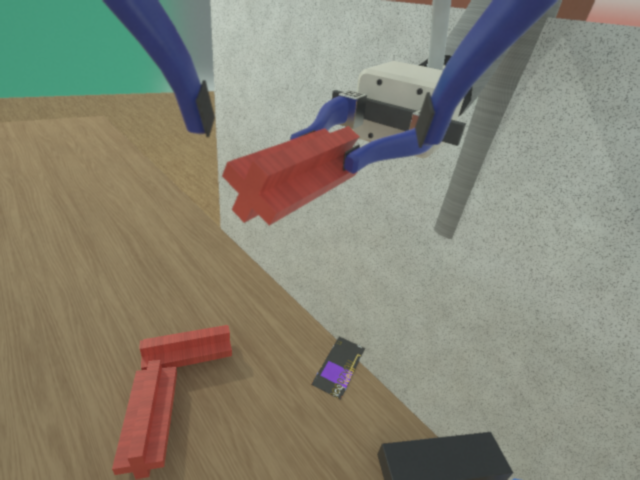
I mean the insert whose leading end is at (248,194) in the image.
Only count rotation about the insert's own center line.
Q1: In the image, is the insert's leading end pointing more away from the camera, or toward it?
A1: Toward
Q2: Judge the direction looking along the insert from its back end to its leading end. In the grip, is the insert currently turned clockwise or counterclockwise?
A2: Counterclockwise
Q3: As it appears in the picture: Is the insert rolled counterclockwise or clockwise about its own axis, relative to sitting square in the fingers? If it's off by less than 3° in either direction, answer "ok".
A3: Clockwise
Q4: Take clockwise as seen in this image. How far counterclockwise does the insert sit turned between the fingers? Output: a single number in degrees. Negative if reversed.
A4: -26
